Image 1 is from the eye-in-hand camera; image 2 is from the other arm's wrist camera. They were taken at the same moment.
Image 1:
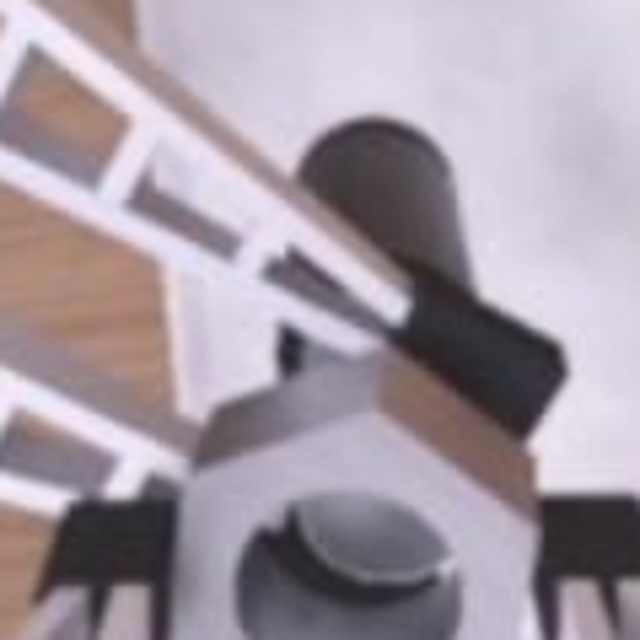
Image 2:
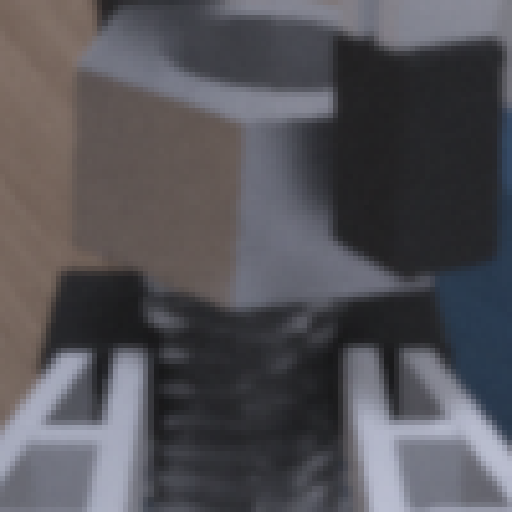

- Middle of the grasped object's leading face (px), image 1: (362, 513)
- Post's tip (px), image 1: (390, 497)
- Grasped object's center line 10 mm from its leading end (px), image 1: (352, 572)
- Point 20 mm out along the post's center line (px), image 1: (397, 615)
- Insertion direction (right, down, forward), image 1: [-0.01, -0.26, 0.97]
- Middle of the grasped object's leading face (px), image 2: (263, 225)
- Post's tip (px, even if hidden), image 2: (247, 251)
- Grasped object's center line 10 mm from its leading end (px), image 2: (271, 98)
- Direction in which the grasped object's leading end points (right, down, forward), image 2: [-0.06, 0.95, 0.32]
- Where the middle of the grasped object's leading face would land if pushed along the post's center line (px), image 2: (263, 261)
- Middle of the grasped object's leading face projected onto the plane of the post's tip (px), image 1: (362, 498)
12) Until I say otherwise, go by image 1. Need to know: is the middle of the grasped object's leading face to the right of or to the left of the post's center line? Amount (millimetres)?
2 mm left
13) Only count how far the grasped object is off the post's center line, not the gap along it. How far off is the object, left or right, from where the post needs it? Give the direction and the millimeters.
2 mm left
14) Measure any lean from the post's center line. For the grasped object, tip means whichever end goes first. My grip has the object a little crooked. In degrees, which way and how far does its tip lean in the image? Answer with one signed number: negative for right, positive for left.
-5°
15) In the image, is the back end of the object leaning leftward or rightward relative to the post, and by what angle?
Leftward, 5°
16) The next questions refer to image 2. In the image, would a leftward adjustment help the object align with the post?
Yes
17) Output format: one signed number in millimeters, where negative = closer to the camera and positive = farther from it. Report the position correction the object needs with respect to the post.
2
